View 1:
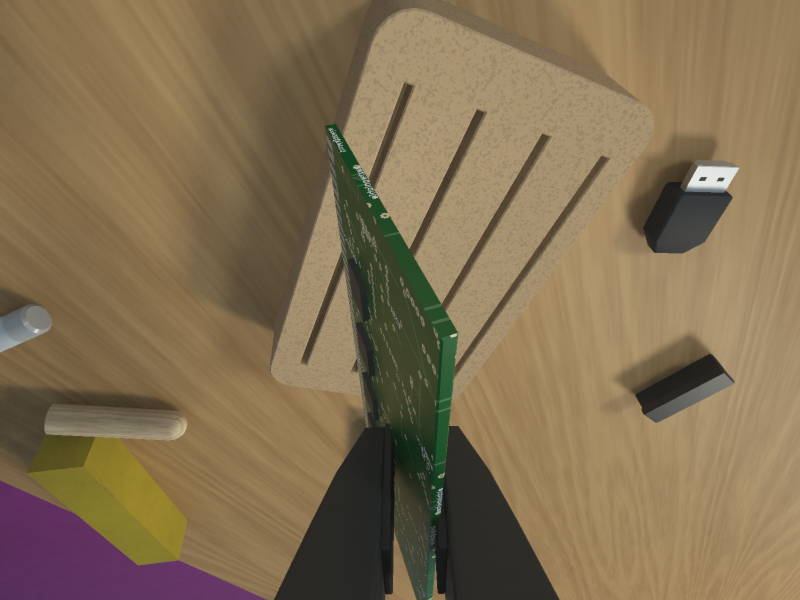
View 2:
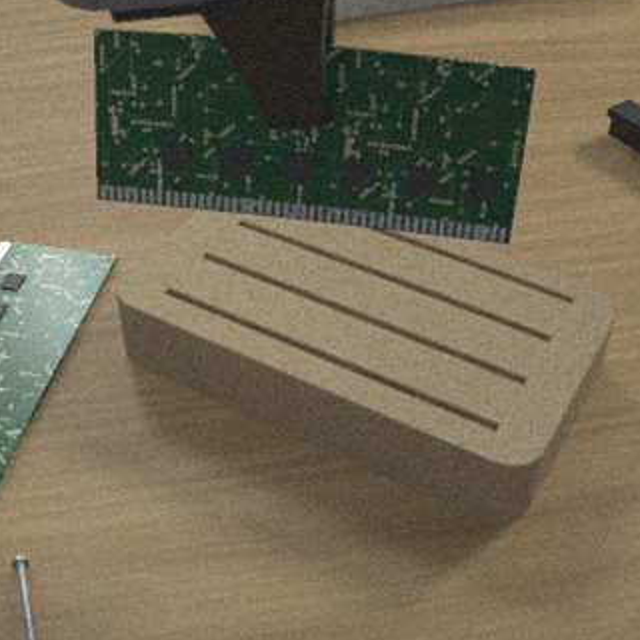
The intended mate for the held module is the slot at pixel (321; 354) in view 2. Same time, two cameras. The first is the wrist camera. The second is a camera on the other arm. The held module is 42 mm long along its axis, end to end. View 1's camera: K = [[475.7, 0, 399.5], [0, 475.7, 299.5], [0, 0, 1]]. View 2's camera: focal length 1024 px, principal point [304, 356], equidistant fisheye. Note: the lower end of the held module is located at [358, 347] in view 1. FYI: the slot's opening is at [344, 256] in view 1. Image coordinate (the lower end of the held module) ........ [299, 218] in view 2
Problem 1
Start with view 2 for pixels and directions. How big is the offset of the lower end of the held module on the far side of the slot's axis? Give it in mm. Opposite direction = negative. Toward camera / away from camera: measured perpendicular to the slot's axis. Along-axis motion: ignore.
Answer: 3.8
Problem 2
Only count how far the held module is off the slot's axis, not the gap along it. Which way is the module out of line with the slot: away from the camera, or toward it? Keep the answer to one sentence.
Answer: It is out of line away from the camera.
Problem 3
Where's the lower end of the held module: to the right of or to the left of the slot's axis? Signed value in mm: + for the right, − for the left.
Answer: -5.7
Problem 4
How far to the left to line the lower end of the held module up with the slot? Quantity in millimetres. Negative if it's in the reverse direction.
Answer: -5.7
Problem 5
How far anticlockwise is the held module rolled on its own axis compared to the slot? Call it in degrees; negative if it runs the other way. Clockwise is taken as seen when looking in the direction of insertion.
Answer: 22.8
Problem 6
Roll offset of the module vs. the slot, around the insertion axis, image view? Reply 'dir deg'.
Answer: ccw 22.8
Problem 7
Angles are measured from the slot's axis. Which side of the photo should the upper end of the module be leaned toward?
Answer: The left.
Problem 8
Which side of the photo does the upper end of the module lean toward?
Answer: The right.
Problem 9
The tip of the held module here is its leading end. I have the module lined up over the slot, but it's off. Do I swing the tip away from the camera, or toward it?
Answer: Away from the camera.
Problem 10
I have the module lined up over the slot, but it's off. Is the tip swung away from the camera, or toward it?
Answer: Toward the camera.
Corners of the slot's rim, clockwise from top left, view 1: [400, 92], [409, 95], [307, 361], [301, 360]
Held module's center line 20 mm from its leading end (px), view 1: [388, 427]
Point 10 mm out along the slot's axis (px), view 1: [344, 279]
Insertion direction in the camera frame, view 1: [-0.10, -0.68, 0.73]
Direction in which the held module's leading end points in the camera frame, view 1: [-0.33, -0.66, 0.68]
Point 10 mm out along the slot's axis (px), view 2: [322, 325]
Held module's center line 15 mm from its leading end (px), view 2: [303, 158]
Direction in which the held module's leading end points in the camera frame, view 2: [-0.06, 0.85, 0.52]
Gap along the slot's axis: 40.1 mm
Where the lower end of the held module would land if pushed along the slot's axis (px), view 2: [299, 343]
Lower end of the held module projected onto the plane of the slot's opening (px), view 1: [352, 237]
